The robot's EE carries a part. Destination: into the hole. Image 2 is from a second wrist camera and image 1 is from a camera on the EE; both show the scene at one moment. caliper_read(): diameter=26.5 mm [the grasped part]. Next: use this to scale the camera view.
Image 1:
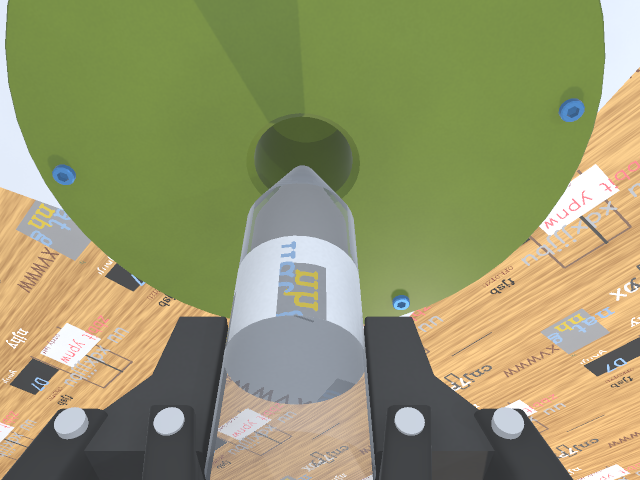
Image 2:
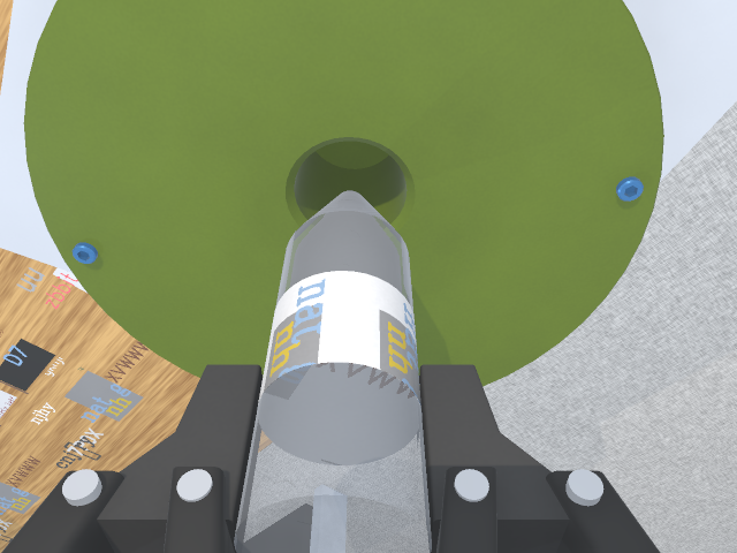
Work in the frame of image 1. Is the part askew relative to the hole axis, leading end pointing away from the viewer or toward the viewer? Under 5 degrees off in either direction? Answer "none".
none
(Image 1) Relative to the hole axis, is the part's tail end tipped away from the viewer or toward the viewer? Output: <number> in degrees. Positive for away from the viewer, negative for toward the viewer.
0
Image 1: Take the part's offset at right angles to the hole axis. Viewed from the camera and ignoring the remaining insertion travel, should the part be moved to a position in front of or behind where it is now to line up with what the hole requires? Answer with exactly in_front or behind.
in_front
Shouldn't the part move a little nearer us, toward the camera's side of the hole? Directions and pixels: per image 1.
Yes
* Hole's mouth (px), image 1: (303, 165)
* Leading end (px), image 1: (302, 175)
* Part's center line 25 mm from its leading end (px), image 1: (300, 231)
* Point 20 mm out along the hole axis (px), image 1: (301, 206)
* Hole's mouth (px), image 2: (350, 196)
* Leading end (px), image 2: (350, 202)
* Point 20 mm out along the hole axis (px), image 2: (348, 244)
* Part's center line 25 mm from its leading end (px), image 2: (347, 266)
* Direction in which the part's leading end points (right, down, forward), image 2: [0.00, -0.64, 0.77]
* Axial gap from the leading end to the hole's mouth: 4.0 mm
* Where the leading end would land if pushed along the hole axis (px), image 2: (350, 193)
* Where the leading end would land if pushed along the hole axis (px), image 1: (303, 168)
